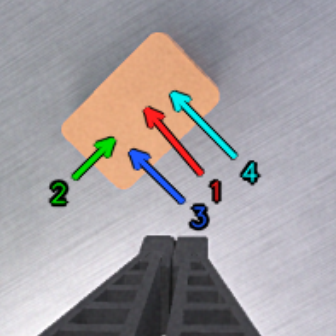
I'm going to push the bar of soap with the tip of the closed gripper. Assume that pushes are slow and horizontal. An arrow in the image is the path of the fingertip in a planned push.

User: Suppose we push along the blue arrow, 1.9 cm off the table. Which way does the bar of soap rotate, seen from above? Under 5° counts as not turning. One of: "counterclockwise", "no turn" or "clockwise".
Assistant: clockwise
